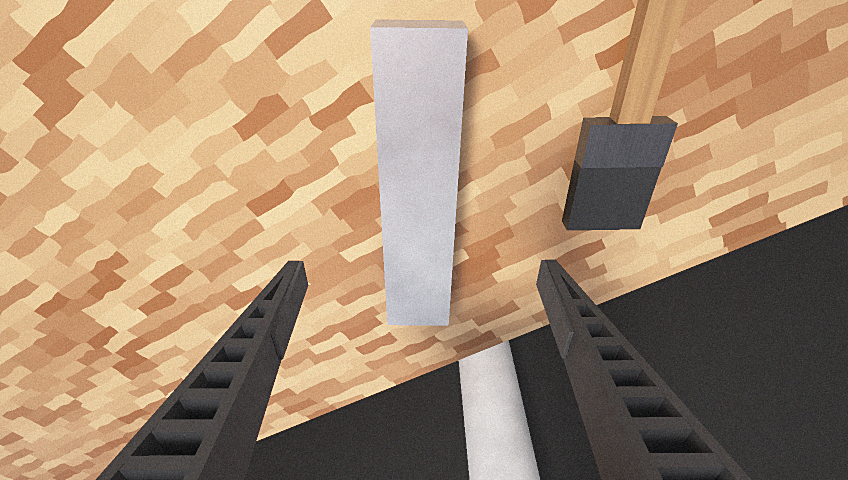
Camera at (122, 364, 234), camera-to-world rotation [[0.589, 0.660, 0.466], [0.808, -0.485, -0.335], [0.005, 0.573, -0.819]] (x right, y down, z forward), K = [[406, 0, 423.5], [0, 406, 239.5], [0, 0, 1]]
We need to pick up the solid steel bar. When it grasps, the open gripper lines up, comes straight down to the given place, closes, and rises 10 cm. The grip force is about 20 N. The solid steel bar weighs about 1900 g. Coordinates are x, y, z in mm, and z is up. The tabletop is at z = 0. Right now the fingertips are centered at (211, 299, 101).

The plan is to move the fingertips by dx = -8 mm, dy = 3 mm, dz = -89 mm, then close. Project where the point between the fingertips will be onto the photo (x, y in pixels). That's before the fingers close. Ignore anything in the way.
(418, 166)

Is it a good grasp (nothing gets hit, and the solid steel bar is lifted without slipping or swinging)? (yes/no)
no

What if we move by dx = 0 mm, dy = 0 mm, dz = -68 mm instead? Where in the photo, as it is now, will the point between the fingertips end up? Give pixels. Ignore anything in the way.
(422, 194)

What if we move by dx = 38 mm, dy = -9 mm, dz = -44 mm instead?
(449, 271)

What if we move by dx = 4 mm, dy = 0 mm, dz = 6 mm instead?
(428, 287)

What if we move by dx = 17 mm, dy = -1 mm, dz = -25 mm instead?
(441, 262)

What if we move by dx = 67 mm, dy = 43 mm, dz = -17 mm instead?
(571, 295)

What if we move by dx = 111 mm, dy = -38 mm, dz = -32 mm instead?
(476, 374)

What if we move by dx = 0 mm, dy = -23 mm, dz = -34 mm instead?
(386, 250)

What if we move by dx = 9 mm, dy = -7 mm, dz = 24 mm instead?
(420, 334)
